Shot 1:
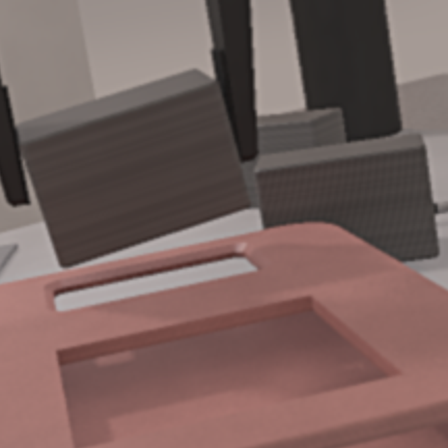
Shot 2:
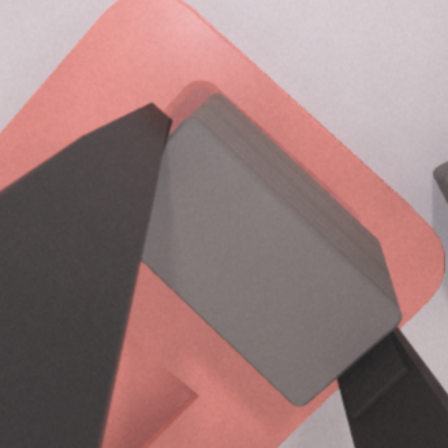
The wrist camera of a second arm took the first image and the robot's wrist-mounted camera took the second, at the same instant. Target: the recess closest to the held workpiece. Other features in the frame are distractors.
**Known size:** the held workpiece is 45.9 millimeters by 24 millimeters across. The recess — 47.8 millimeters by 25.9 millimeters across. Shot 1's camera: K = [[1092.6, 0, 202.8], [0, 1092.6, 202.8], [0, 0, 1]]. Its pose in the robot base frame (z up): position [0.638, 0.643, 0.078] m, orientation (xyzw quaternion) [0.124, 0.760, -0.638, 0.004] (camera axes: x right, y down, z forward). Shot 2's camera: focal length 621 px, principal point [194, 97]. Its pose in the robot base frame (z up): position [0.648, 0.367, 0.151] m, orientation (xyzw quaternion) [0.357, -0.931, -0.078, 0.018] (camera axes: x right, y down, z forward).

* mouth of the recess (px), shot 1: [154, 274]
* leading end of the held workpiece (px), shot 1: [150, 225]
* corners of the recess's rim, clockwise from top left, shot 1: [51, 283], [241, 244], [266, 265], [56, 310]
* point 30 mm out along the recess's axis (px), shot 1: [132, 149]
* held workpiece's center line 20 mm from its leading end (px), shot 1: [126, 146]
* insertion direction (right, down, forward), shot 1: [0.16, 0.97, 0.19]
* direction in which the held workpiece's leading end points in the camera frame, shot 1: [0.26, 0.92, 0.30]
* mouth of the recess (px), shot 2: [240, 197]
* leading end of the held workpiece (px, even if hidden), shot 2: [259, 206]
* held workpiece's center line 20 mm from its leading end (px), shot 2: [251, 242]
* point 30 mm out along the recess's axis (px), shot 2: [249, 250]
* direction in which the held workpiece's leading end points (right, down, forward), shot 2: [0.18, -0.14, 0.97]
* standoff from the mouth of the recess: 11 mm
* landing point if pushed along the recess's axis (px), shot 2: [255, 189]
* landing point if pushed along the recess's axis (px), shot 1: [158, 270]
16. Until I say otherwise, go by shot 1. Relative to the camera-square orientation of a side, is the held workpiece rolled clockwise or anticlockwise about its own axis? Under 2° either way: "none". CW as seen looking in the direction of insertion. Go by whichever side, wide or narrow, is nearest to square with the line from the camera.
anticlockwise
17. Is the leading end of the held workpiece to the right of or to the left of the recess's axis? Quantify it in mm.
1 mm right
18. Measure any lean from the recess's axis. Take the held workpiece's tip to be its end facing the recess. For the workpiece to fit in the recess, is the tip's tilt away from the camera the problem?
Yes
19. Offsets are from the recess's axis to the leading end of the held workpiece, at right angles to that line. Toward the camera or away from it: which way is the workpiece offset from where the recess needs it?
Away
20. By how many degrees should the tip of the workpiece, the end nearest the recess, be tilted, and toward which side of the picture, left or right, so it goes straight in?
6° to the left
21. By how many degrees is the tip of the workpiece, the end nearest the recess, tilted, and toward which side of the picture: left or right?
6° to the right
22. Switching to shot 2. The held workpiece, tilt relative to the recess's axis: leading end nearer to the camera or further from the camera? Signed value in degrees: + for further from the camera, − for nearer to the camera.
2
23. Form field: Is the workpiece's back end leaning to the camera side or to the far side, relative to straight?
The back end leans 2° to the camera side.
